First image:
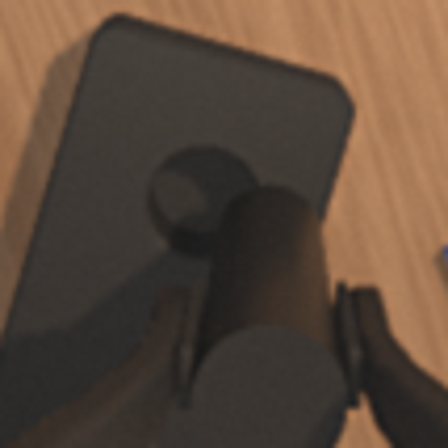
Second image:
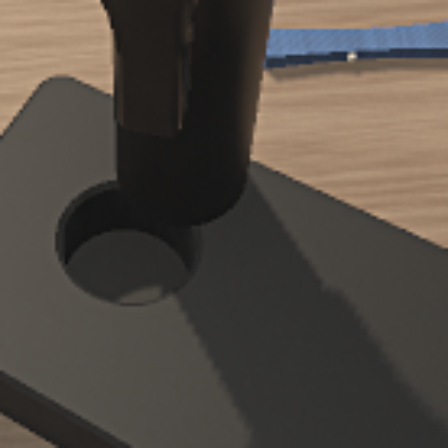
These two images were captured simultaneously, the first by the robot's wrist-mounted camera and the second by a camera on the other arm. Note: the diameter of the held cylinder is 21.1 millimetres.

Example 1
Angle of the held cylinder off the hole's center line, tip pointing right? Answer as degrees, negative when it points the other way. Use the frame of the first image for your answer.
3
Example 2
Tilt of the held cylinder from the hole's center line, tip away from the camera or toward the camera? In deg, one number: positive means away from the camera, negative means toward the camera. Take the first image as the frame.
1
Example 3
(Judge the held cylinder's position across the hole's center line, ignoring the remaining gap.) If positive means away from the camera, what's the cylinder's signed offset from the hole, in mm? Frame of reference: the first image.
+6.6 mm
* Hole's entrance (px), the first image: [202, 204]
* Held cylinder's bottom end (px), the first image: [269, 238]
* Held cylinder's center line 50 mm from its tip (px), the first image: [269, 354]
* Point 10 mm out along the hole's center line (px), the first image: [202, 221]
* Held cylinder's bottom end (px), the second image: [181, 169]
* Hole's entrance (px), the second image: [128, 240]
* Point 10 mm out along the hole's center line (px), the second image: [129, 209]
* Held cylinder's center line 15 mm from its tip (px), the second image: [183, 121]
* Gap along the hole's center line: 3.6 mm
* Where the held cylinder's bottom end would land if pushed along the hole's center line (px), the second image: [179, 181]
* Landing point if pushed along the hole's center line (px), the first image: [268, 232]
